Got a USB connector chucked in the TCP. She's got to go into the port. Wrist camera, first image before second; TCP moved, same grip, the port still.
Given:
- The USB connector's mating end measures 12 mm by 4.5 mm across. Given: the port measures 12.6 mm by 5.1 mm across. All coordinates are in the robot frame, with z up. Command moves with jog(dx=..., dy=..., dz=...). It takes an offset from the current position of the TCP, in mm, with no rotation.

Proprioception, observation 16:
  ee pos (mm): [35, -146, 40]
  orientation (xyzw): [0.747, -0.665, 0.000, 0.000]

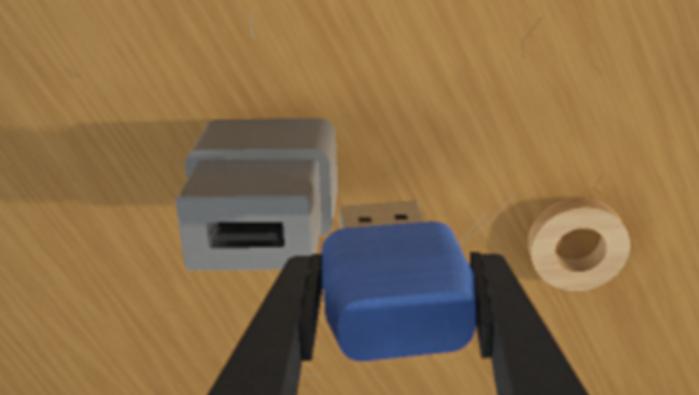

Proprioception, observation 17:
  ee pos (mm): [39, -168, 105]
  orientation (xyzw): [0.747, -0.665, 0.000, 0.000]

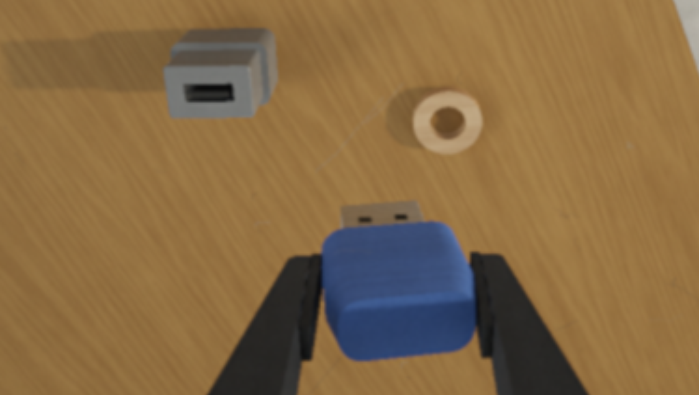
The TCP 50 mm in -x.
jog(dx=-50, dy=0, dz=0)
